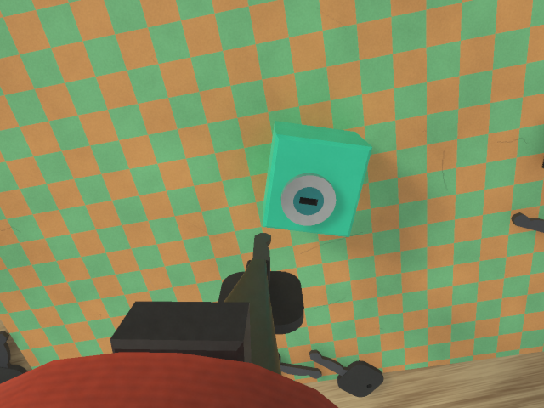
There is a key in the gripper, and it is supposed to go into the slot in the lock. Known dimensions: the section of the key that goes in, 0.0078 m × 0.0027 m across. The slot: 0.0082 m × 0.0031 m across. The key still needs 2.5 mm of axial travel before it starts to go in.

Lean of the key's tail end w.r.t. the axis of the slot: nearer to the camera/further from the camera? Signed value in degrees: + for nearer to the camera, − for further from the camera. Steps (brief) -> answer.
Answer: Tip at (263, 235)
10 mm back along its center line: (262, 246)
If it were straight, that would be at (262, 246)
The difference has a component of 0.0 px nearer to the camera
At about 2.02 px/mm, that's 0.0 / 2.02 = 0.0 mm
Its tail end leans asin(0.0 / 10) = 0° that way
=> 0
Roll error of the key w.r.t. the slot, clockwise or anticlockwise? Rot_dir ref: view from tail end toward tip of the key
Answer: anticlockwise
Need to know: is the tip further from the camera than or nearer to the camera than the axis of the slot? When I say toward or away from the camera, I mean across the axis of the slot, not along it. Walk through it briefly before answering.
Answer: Tip at (263, 235), slot at (308, 201)
Gap along the axis ≈ 2.5 mm
Pushed straight in, it lands at (263, 232)
Its miss has a component of 26.9 px further from the camera
Scale that way ≈ 1.98 px/mm
Offset = 26.9 / 1.98 = 13.6 mm
=> further
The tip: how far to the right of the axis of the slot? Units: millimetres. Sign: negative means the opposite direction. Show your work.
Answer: Tip at (263, 235), slot at (308, 201)
Gap along the axis ≈ 2.5 mm
Pushed straight in, it lands at (263, 232)
Its miss has a component of 48.0 px to the left
Scale that way ≈ 2.2 px/mm
Offset = 48.0 / 2.2 = 21.8 mm
=> -21.8
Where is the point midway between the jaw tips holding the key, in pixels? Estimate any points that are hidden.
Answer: (259, 283)
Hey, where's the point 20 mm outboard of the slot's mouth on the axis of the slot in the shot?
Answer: (313, 221)
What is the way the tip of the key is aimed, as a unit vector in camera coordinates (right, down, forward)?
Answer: [-0.01, -0.40, 0.92]
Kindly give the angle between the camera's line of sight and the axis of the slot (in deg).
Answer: 24°
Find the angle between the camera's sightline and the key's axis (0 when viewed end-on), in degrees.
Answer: 29°
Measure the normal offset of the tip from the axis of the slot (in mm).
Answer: 25.8 mm
